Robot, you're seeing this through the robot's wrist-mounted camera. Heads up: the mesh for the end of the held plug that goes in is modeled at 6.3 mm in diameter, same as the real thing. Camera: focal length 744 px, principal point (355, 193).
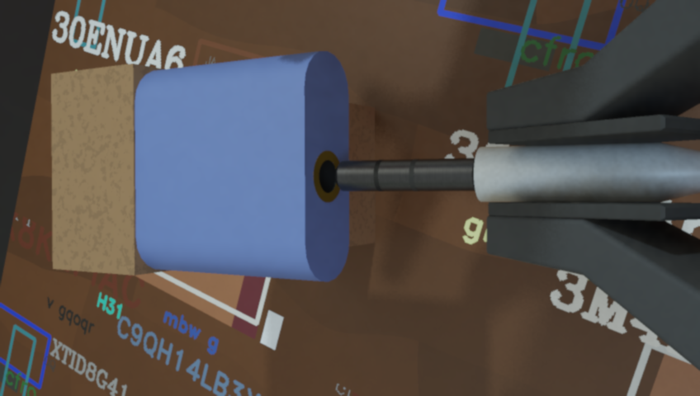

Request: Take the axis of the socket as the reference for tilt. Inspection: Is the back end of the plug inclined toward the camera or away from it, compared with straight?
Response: The back end is inclined 5.8° away from the camera.
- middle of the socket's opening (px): (327, 176)
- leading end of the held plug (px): (339, 176)
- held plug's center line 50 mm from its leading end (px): (590, 173)
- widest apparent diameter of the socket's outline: 33 px
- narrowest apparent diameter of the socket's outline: 18 px
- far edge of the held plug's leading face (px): (344, 175)
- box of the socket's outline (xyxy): [318, 160, 336, 192]
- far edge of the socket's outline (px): (336, 176)
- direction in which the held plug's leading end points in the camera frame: [-0.91, 0.00, 0.42]
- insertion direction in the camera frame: [-0.86, 0.00, 0.51]
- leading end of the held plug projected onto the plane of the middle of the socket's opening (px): (327, 176)
